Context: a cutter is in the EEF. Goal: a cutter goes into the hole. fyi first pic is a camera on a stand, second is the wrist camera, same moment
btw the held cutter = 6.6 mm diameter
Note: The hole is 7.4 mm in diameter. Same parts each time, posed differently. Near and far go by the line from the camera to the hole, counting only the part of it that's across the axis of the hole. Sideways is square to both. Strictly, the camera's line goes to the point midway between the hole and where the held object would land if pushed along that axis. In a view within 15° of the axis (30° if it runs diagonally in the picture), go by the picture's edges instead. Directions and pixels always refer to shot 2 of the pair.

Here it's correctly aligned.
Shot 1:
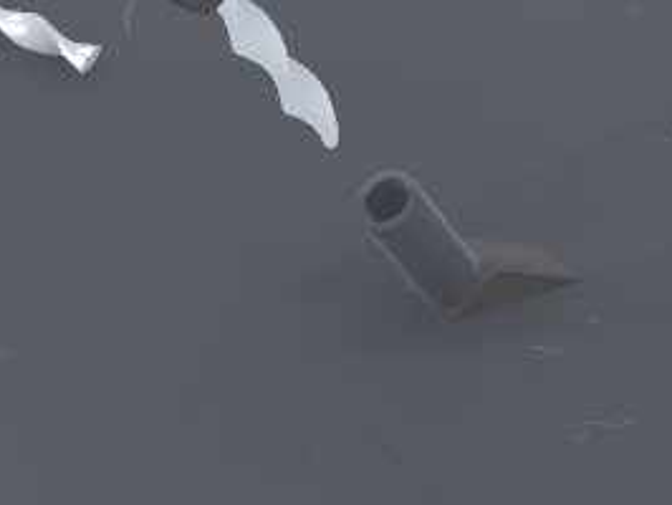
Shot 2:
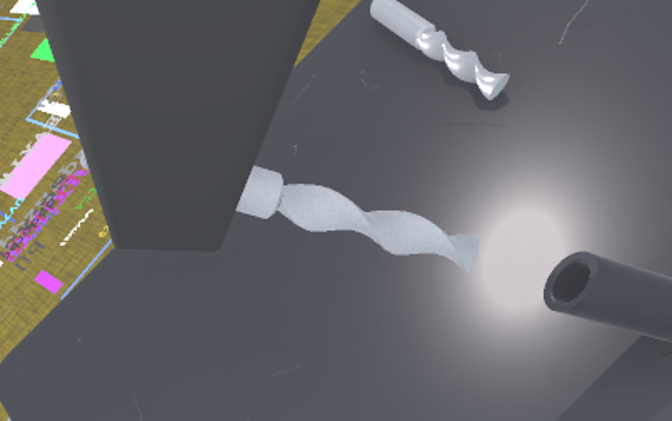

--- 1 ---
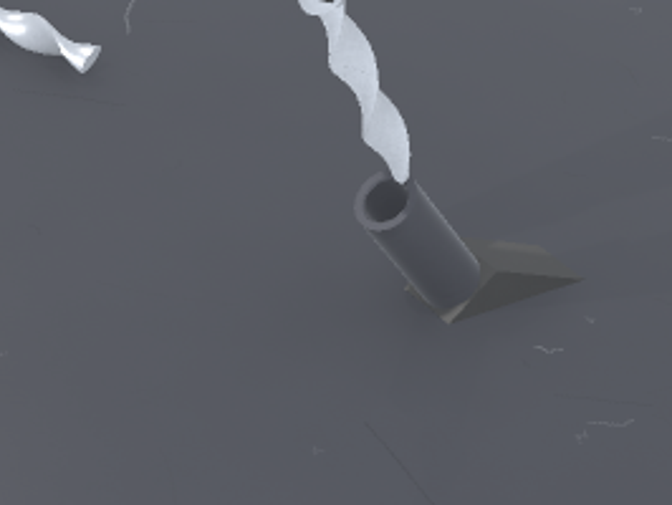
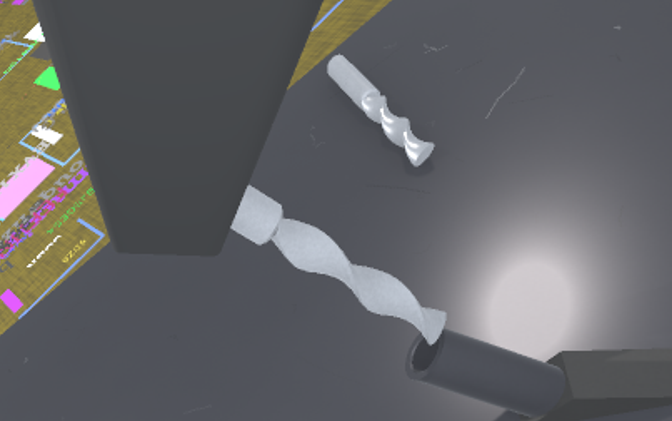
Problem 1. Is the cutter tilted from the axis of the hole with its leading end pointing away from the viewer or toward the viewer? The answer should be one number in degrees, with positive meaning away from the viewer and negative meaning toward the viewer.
4.1
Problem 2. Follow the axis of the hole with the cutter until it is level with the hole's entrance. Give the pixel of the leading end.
(442, 330)
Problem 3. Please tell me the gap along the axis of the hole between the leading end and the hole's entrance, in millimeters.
1.1
